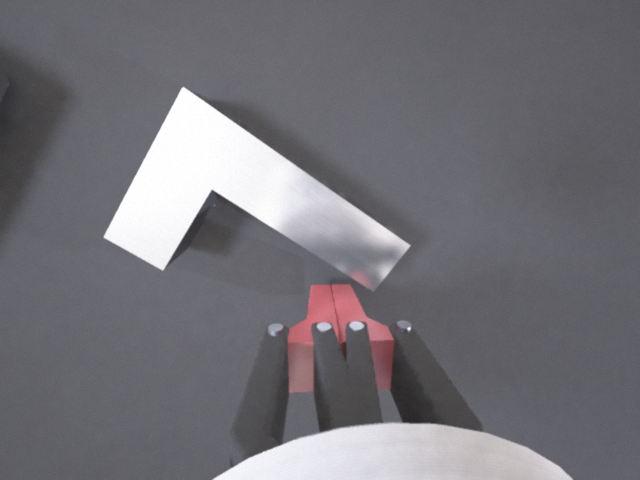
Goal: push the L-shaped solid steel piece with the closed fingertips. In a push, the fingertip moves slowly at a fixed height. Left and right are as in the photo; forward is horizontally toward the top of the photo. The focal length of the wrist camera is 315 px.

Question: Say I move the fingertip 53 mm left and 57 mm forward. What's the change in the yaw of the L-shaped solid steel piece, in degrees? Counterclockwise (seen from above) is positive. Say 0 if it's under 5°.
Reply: -10

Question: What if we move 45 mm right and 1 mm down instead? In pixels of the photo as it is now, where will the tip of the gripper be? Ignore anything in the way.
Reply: [430, 301]

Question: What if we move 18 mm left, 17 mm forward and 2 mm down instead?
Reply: [289, 265]

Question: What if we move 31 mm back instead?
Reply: [330, 363]

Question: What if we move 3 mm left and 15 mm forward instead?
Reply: [324, 273]

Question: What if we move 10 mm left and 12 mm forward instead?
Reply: [307, 279]

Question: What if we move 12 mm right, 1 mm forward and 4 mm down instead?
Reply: [357, 296]
